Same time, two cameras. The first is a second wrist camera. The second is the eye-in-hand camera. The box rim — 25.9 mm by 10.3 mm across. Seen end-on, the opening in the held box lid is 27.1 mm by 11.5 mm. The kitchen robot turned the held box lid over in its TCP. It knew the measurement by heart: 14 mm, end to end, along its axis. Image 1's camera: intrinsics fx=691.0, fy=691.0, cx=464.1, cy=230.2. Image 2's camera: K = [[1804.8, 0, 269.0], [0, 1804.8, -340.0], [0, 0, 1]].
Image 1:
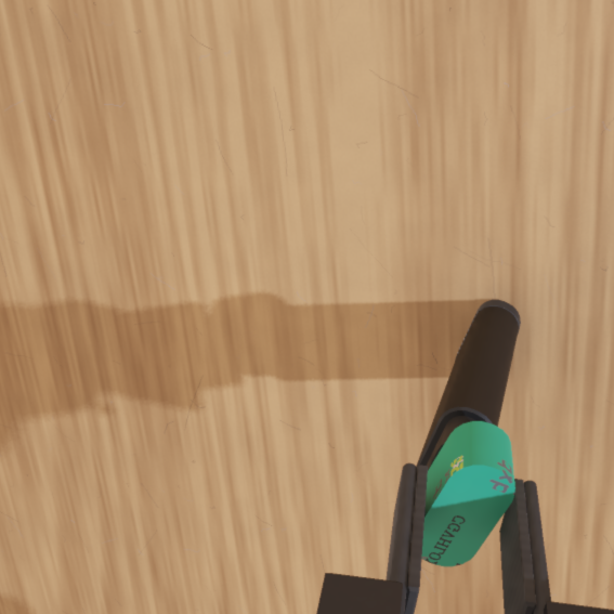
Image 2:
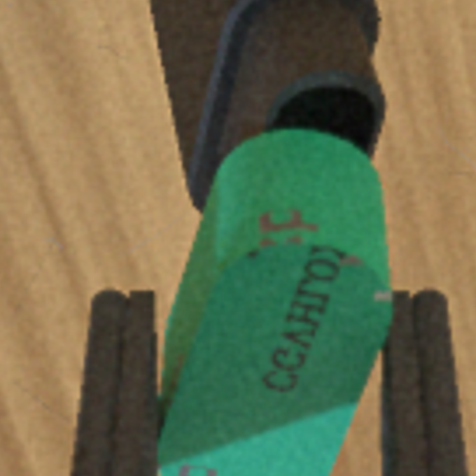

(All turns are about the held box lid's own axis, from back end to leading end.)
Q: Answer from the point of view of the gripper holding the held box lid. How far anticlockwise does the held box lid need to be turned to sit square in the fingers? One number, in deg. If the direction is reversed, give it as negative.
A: +16
